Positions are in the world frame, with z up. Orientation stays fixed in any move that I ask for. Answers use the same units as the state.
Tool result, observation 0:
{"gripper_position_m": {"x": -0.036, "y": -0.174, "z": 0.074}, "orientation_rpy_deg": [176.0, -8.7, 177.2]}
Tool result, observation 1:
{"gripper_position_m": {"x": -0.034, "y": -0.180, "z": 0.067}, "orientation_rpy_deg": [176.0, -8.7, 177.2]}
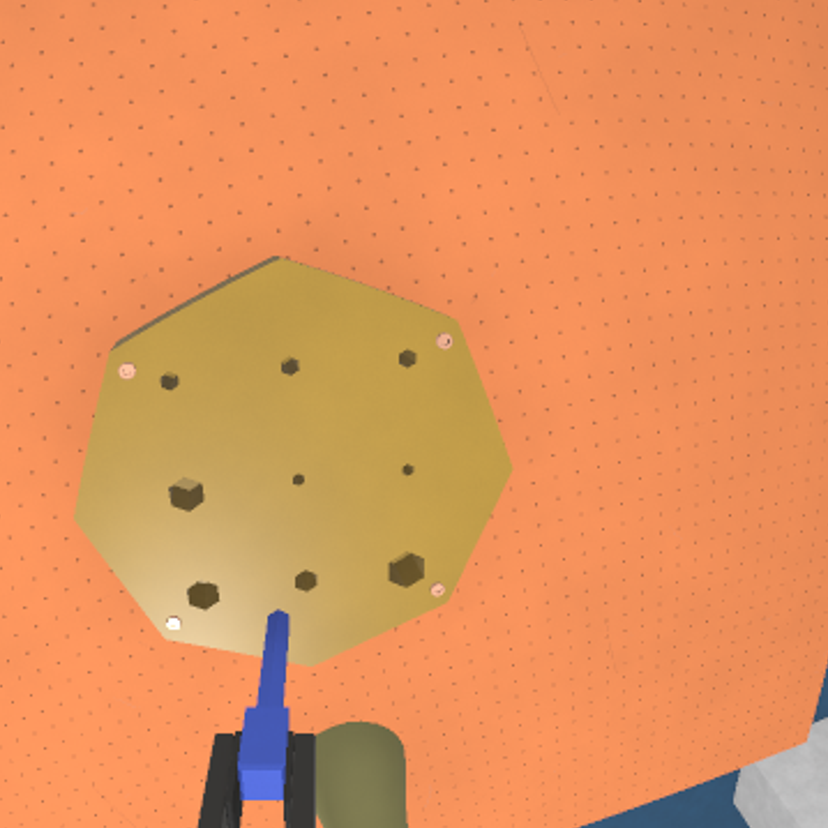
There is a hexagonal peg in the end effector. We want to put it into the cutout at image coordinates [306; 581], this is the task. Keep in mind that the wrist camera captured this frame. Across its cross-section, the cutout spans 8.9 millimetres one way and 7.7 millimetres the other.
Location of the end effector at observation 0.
{"x": -0.036, "y": -0.174, "z": 0.074}
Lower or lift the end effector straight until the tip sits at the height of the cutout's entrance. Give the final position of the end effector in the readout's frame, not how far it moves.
{"x": -0.034, "y": -0.180, "z": 0.062}
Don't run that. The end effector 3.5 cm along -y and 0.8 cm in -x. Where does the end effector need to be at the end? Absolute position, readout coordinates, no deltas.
{"x": -0.042, "y": -0.215, "z": 0.067}
